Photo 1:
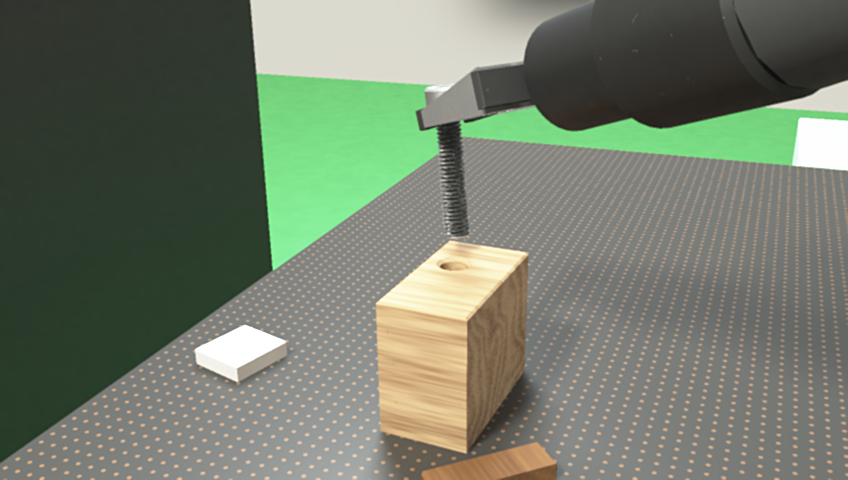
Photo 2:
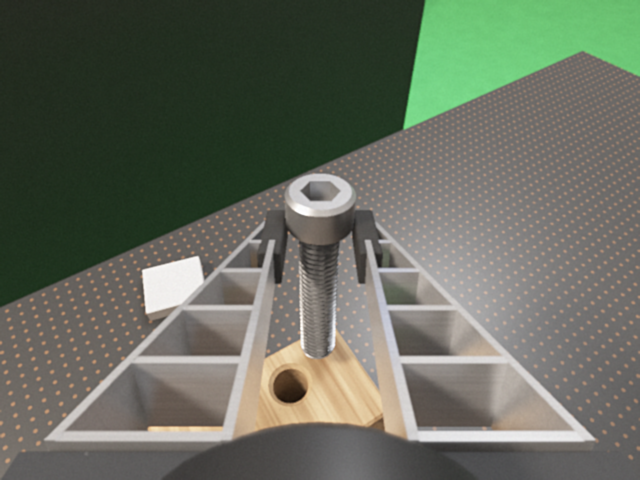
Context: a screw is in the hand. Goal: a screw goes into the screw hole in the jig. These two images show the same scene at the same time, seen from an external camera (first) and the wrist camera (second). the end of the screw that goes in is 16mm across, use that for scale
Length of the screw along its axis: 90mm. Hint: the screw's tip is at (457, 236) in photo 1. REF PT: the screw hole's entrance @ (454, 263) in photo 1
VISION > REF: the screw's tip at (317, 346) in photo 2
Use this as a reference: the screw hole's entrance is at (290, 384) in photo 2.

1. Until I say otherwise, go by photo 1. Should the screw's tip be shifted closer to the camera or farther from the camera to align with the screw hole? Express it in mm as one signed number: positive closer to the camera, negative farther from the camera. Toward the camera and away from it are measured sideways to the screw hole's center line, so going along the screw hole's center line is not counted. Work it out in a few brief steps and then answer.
Photo 1: bottom at (457, 236), screw hole at (454, 263)
Photo 2: bottom at (317, 346), screw hole at (290, 384)
Let g be the gap along the axis, d the offset away from photo 1's camera, and s the offset to the right in photo 1
s ≈ 2.0 mm
In photo 1 it looks 16.9 mm out along the axis: 0.92 g + 0.39 d = 16.9
In photo 2 it looks 15.0 mm across the axis (right is positive): 0.71 d + 0.7 s = 15.0
Solving: g = 10.2 mm, d = 19.2 mm
Answer: 19.2
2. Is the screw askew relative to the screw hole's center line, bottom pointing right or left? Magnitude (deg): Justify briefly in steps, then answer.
Bottom at (457, 236)
50 mm back along its center line: (450, 154)
If it were straight, that would be at (457, 156)
The difference has a component of 6.6 px left
At about 1.7 px/mm, that's 6.6 / 1.7 = 3.9 mm
Its upper end leans asin(3.9 / 50) = 4° that way, so its bottom points right
Answer: Right, 4 deg
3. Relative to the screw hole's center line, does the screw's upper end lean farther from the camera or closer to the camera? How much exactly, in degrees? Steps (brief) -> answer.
If it were straight, the screw would be seen about 69° from end-on
It's seen about 76° from end-on
Its upper end leans 76 - 69 = 7° farther from the camera, so its bottom points closer to the camera
Answer: Farther, 7 deg
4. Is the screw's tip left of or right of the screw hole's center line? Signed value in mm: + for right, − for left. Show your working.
Bottom at (457, 236), screw hole at (454, 263)
Gap along the axis ≈ 10.2 mm
Pushed straight in, it lands at (457, 251)
Its miss has a component of 3.4 px right
Scale that way ≈ 1.67 px/mm
Offset = 3.4 / 1.67 = 2.0 mm
Answer: 2.0
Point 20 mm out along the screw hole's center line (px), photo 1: (453, 232)
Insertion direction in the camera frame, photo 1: [0.01, 0.93, 0.36]
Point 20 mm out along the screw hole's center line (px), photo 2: (288, 365)
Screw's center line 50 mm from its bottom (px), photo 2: (318, 271)
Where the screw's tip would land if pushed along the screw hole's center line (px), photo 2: (317, 355)
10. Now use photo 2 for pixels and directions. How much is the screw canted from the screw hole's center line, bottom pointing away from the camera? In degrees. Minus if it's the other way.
-9
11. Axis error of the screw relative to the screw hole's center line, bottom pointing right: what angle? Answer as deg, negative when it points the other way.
-2
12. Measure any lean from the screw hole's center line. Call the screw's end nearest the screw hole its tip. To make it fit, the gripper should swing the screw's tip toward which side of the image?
Right
